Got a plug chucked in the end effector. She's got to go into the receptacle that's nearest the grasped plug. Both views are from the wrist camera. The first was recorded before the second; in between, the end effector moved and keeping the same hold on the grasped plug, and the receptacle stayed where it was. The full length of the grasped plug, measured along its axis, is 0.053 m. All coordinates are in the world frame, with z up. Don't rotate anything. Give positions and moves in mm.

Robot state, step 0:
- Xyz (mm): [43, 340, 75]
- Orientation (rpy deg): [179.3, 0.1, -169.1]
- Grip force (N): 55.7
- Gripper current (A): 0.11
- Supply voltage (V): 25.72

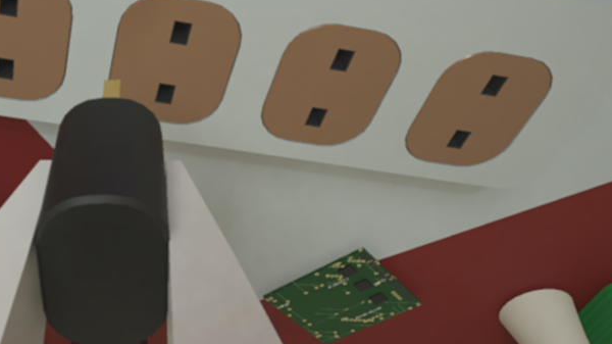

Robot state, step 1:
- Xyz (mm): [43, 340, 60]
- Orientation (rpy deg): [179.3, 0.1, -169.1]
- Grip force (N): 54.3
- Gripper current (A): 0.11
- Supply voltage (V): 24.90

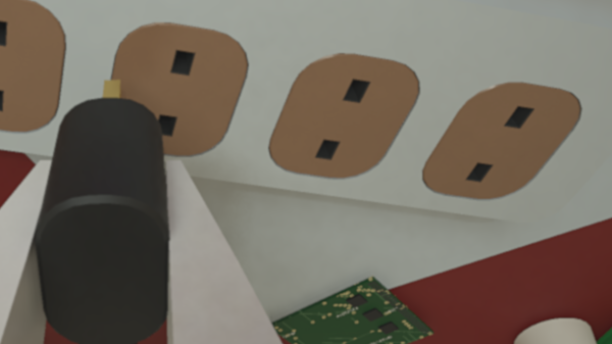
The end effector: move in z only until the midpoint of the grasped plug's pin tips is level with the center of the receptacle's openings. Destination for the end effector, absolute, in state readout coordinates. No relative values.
[43, 340, 48]
